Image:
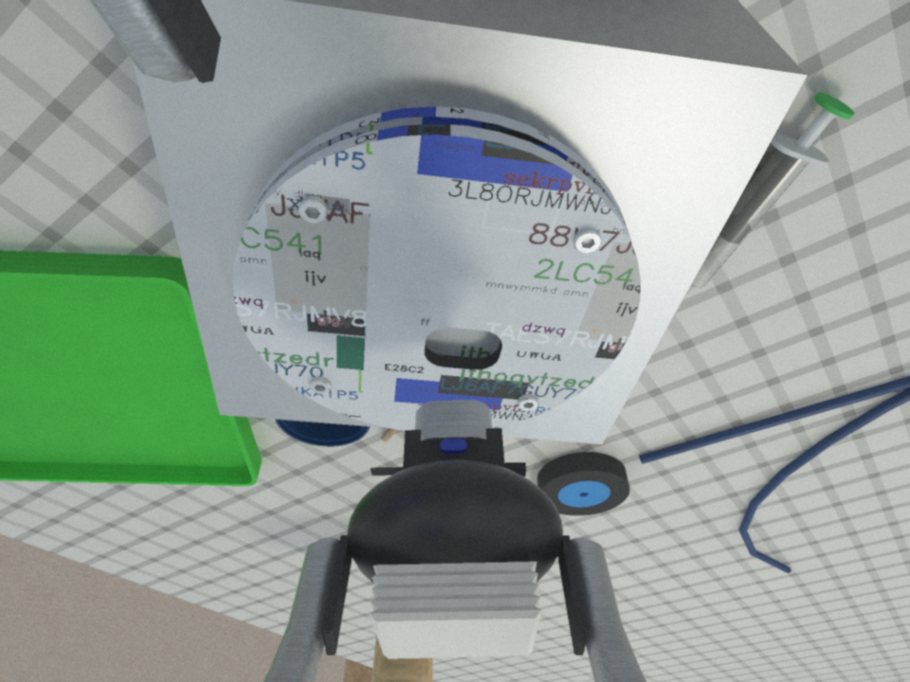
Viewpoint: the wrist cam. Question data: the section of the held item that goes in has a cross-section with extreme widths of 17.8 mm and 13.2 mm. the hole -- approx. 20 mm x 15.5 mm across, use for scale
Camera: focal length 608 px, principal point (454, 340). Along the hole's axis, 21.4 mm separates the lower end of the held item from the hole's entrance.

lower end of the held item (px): (453, 416)
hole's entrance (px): (463, 349)
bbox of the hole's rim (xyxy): [424, 327, 502, 369]
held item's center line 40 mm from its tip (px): (456, 587)
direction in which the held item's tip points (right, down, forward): [-0.01, -0.73, 0.68]
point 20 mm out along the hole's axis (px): (463, 411)
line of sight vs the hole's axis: 48°
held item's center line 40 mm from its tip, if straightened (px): (453, 587)
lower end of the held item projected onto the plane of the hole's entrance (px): (453, 349)

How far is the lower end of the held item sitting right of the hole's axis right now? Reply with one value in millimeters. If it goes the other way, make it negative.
-2.4

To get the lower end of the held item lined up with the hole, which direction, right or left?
right

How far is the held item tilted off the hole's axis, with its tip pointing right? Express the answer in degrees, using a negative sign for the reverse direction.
-1

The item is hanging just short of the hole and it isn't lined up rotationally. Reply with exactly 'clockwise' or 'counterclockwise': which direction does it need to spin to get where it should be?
clockwise

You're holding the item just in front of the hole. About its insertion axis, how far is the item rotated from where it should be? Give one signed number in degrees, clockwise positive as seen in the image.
-9°

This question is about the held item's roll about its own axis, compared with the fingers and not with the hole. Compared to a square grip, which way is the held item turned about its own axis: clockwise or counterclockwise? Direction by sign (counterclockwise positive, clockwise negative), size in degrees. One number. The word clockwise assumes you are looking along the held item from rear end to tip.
1
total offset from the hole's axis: 2.4 mm
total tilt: 1°
